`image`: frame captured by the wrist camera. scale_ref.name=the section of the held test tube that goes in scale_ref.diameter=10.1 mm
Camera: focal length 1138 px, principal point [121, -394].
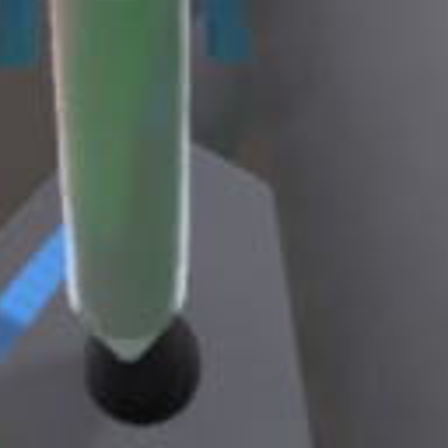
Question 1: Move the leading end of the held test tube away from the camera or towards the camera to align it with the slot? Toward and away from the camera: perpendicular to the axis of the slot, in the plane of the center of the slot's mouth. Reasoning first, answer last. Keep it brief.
Tip at [128, 345], slot at [141, 361]
Gap along the axis ≈ 0.9 mm
Pushed straight in, it lands at [128, 351]
Its miss has a component of 10.2 px away from the camera
Scale that way ≈ 11.63 px/mm
Offset = 10.2 / 11.63 = 0.9 mm
Answer: towards
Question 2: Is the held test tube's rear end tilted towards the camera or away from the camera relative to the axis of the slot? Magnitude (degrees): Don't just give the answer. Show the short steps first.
Tip at [128, 345]
30 mm back along its center line: [122, 107]
If it were straight, that would be at [122, 107]
The difference has a component of 0.0 px away from the camera
At about 10.83 px/mm, that's 0.0 / 10.83 = 0.0 mm
Its rear end leans asin(0.0 / 30) = 0° that way
Answer: 0°
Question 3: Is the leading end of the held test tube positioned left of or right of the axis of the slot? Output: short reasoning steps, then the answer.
Tip at [128, 345], slot at [141, 361]
Gap along the axis ≈ 0.9 mm
Pushed straight in, it lands at [128, 351]
Its miss has a component of 12.8 px left
Scale that way ≈ 11.27 px/mm
Offset = 12.8 / 11.27 = 1.1 mm
Answer: left
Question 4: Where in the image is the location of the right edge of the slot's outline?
[202, 360]
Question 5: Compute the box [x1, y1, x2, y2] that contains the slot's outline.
[81, 302, 201, 427]
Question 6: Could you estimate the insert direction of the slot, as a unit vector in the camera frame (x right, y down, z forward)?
[0.02, 0.90, 0.44]
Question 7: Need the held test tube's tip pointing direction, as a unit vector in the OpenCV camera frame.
[0.02, 0.90, 0.44]
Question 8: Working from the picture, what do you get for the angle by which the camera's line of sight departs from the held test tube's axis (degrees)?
31°
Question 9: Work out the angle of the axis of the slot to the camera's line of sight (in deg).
30°
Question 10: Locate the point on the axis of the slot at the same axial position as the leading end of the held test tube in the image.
[141, 355]
